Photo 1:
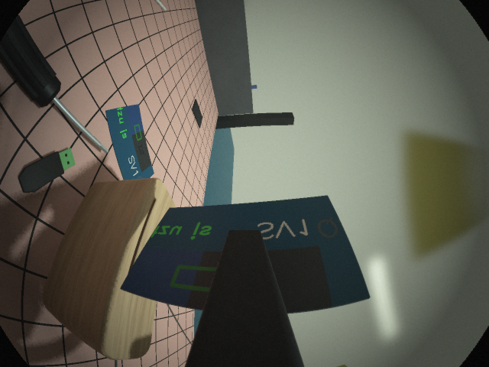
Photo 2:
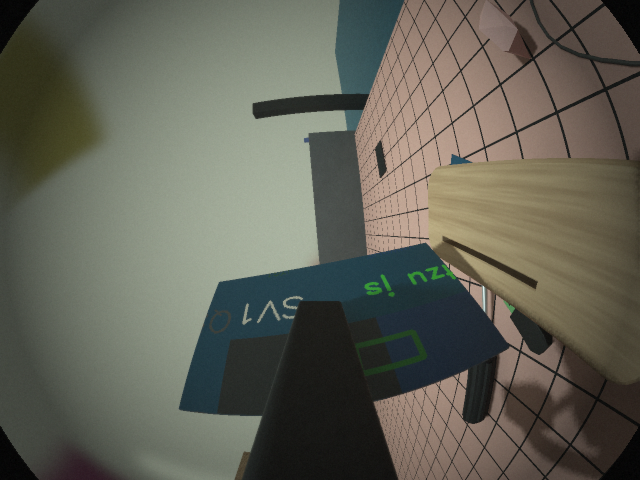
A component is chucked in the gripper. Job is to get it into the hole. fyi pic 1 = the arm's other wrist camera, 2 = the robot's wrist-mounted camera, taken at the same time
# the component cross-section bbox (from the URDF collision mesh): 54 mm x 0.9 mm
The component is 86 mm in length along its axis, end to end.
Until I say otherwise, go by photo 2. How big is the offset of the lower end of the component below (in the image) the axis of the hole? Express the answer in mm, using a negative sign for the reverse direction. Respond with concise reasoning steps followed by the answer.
Tip at (462, 284), hole at (478, 256)
Gap along the axis ≈ 10.5 mm
Pushed straight in, it lands at (485, 279)
Its miss has a component of 24.5 px down in the image
Scale that way ≈ 2.87 px/mm
Offset = 24.5 / 2.87 = 8.5 mm
Final answer: 8.5
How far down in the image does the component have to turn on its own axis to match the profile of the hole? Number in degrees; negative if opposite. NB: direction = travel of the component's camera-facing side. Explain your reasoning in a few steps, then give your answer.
Across its tip, its midline runs from (427, 245) to (507, 343)
Matched to the hole, that would run from (427, 260) to (515, 323)
So it's rolled about 16° down in the image
Final answer: -16
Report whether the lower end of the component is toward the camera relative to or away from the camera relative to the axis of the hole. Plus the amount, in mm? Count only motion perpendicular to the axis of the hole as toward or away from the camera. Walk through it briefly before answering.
Photo 2: tip at (462, 284), hole at (478, 256)
Photo 1: tip at (147, 242), hole at (141, 237)
Let g be the gap along the axis, d the offset away from photo 2's camera, and s the offset downward in photo 2
s ≈ 8.5 mm
In photo 2 it looks 6.6 mm out along the axis: 0.78 g + 0.63 d - 0.04 s = 6.6
In photo 1 it looks 2.1 mm across the axis (down is positive): -1.0 d = 2.1
Solving: g = 10.6 mm, d = -2.1 mm
Final answer: Toward, 2.1 mm
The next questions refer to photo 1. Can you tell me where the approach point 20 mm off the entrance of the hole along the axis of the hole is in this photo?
(172, 240)
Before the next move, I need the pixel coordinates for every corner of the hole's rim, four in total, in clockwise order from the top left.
(155, 197), (156, 199), (128, 285), (125, 284)
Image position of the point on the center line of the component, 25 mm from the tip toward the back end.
(192, 245)
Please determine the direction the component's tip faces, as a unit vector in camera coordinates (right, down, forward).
[-0.98, 0.09, 0.16]
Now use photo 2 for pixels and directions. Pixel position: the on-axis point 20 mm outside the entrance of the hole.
(431, 263)
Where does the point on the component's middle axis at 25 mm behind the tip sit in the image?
(392, 305)
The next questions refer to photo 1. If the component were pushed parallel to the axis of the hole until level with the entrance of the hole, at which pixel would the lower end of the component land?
(131, 240)
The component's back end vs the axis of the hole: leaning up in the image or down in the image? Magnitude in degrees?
Up, 1 degree
